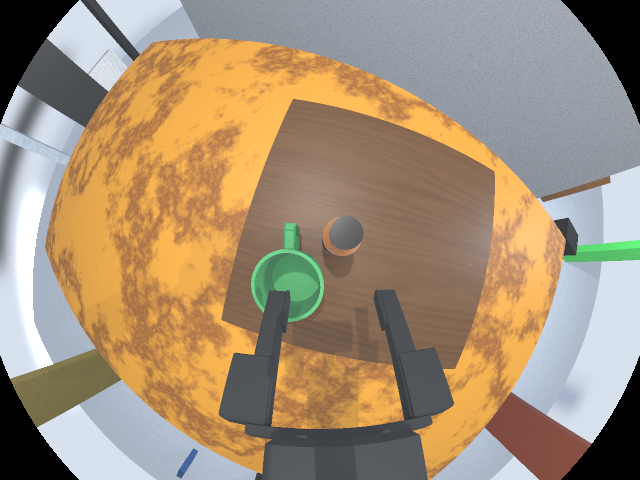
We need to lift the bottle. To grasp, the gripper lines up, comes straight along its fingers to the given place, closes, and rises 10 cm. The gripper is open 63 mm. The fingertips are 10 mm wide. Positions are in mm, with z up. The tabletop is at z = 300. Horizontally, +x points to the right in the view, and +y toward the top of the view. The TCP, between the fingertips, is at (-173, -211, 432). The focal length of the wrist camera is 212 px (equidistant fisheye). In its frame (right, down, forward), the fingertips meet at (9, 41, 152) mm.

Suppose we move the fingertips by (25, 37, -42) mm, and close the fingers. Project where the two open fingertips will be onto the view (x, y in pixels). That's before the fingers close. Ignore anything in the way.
(323, 246) and (388, 246)

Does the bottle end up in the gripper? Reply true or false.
false

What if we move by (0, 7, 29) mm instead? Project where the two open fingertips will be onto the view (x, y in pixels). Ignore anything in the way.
(283, 292) and (386, 291)

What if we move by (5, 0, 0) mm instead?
(297, 294) and (381, 293)

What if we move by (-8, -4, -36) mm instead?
(286, 291) and (355, 291)

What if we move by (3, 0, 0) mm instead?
(293, 294) and (377, 293)
